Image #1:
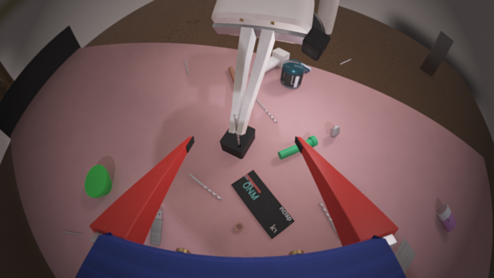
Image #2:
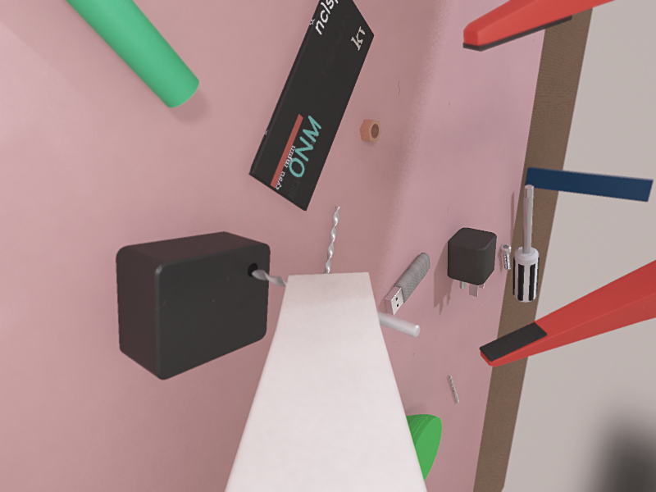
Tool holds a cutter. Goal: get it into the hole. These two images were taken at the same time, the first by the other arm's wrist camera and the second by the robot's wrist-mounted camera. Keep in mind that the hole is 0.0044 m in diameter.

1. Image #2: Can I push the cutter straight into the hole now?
Yes. It's lined up and straight, so push it straight in.
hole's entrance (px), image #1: (239, 145)
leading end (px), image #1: (238, 144)
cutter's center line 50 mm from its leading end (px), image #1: (236, 120)
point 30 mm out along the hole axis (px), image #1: (237, 132)
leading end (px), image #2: (255, 272)
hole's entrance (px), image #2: (253, 270)
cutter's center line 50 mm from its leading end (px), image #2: (395, 323)
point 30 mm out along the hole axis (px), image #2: (328, 296)
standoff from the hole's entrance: 1 mm
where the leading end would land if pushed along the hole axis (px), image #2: (253, 271)
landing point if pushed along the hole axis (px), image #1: (238, 145)
